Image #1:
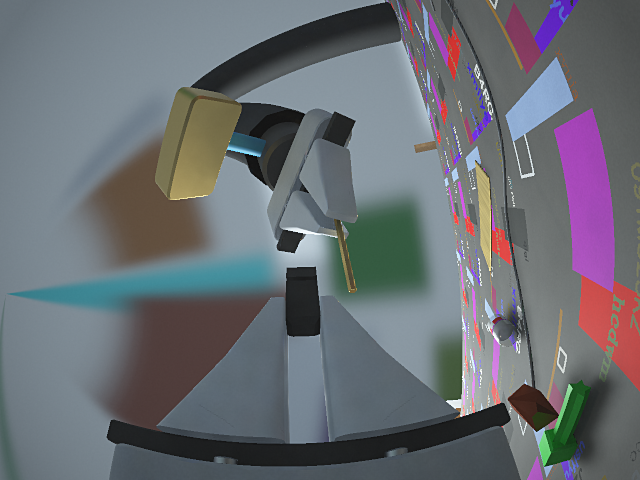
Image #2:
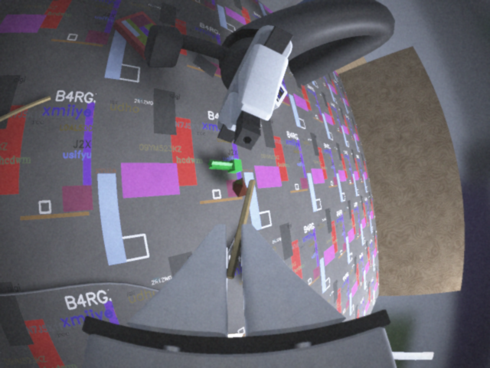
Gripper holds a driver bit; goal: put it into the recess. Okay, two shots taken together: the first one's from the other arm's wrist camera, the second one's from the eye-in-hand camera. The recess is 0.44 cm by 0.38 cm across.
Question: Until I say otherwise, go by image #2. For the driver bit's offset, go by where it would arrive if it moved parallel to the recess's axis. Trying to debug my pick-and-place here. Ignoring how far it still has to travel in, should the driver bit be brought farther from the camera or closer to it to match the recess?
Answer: Closer

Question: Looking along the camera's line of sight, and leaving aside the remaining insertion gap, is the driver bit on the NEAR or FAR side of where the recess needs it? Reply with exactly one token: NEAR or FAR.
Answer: FAR

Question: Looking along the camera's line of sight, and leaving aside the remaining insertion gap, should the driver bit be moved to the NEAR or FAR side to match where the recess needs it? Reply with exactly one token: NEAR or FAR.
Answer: NEAR

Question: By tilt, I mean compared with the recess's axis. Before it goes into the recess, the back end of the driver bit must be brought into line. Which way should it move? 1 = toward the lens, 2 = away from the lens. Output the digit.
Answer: 2

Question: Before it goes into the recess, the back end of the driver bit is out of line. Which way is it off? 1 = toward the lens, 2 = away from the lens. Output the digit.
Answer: 1

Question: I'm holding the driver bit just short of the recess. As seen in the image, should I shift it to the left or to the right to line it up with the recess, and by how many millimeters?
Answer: To the left, 3.4 mm

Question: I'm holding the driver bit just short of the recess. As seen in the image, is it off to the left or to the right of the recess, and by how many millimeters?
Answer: To the right, 3.4 mm

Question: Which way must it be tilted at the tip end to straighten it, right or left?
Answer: left

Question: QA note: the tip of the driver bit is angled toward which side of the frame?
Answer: Right

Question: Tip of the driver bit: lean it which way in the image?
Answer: Left
